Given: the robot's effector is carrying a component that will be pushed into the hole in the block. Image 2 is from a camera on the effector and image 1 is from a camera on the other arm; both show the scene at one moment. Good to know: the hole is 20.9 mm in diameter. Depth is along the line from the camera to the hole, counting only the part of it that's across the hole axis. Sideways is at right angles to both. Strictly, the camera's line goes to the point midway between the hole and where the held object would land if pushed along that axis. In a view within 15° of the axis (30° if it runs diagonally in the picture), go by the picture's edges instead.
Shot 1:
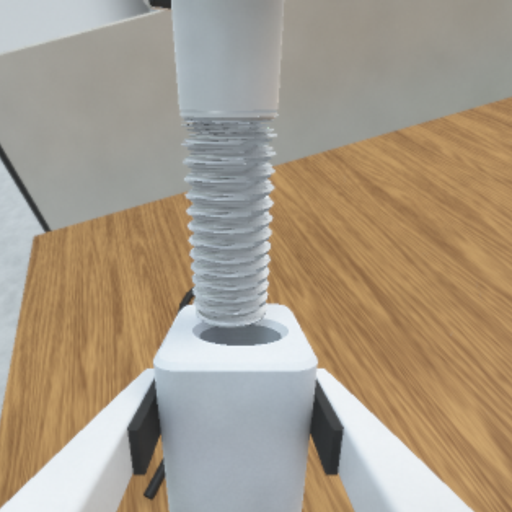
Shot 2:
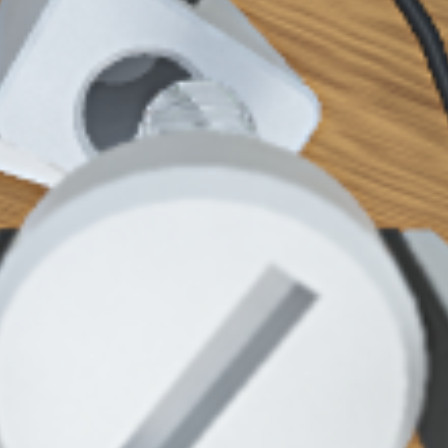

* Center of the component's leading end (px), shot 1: (230, 311)
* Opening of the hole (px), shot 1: (240, 329)
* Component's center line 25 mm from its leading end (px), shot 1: (229, 213)
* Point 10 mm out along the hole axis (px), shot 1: (240, 289)
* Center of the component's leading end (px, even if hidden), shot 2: (198, 134)
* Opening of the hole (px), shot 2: (145, 117)
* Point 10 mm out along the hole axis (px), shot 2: (152, 138)
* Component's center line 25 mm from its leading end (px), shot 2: (198, 177)
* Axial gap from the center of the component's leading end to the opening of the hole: 2.2 mm
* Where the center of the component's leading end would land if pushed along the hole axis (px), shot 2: (195, 130)
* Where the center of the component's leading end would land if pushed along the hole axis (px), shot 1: (230, 319)
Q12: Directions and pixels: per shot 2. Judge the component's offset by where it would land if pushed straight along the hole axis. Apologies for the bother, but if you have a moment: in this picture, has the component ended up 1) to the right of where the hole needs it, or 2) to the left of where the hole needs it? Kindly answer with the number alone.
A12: 1
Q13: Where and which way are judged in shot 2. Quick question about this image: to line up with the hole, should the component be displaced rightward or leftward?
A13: It should be displaced leftward.
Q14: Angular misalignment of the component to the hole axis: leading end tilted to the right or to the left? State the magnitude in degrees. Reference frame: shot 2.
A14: 7 degrees right
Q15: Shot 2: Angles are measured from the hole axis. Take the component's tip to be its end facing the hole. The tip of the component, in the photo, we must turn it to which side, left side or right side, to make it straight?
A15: left
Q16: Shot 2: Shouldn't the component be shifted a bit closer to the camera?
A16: Yes
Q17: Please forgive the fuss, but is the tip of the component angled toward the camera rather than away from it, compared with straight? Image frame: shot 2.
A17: No
